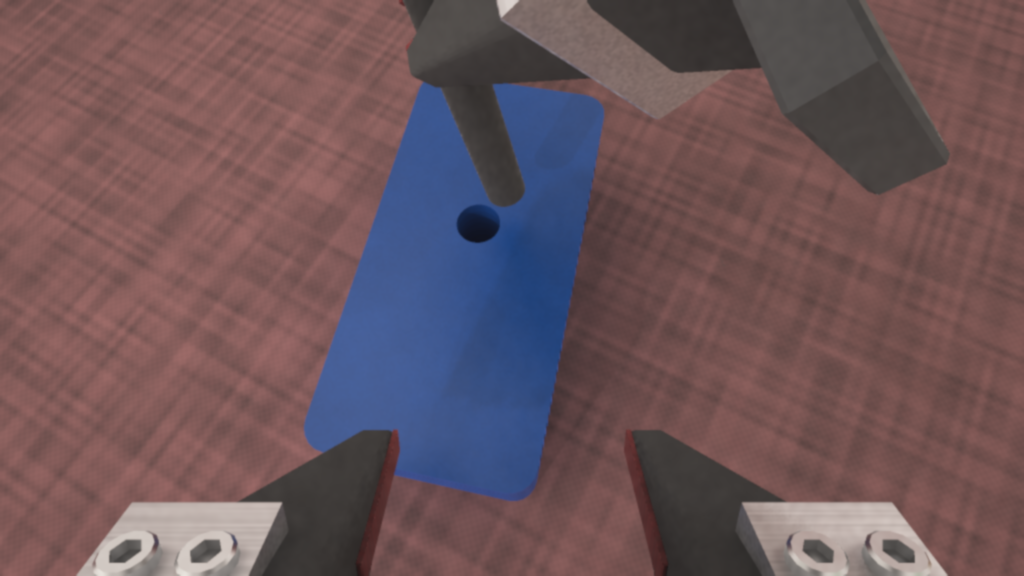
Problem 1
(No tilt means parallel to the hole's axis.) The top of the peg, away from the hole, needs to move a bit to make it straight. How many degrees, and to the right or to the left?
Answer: 9.7° to the right
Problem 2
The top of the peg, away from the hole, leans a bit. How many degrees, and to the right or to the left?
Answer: 9.7° to the left
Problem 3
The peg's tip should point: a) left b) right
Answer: a
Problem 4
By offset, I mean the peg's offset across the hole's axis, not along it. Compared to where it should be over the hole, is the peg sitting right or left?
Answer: right
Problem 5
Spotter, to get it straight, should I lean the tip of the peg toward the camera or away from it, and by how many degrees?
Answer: Away from the camera, 3.5°
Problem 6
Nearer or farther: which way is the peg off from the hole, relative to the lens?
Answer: Farther
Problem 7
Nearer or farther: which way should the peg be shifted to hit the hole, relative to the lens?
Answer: Nearer
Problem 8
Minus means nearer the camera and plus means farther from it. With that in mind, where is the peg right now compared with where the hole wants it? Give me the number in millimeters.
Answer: +1 mm
